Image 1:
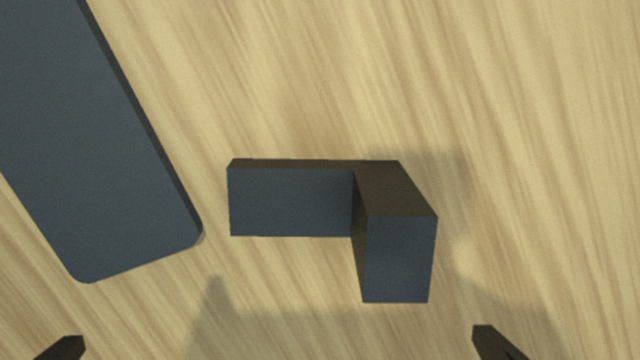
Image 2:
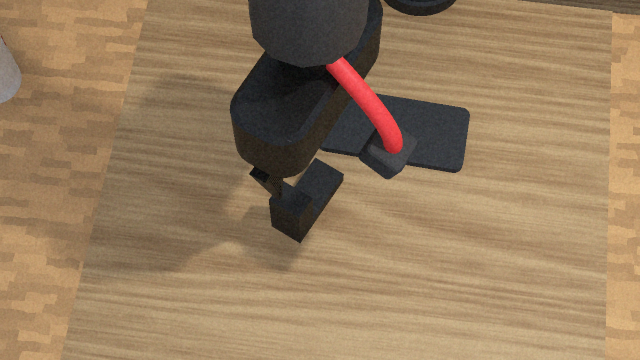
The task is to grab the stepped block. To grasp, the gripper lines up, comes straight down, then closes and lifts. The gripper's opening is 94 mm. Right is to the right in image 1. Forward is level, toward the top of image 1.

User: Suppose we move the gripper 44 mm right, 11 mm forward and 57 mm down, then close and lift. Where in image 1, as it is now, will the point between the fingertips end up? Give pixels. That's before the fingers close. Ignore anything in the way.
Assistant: (411, 204)

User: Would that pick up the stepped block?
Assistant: Yes.

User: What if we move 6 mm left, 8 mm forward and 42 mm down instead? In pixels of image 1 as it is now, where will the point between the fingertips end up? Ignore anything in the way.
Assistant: (271, 231)

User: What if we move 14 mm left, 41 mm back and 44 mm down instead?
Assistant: (254, 348)

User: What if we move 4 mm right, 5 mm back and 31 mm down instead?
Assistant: (301, 283)

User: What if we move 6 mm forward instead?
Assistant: (278, 317)
